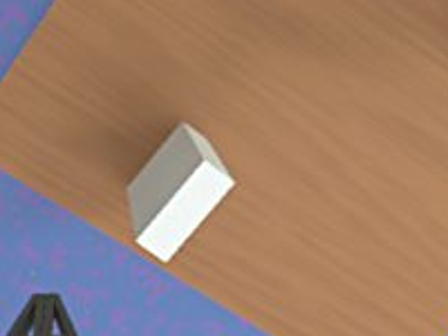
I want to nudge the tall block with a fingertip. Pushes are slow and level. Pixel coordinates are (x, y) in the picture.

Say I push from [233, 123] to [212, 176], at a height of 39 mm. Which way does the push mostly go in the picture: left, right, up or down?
down

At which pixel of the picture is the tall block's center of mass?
[174, 185]

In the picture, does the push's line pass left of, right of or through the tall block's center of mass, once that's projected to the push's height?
Right of it

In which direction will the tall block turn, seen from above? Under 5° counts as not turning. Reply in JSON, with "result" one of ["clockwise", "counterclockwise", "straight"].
{"result": "clockwise"}
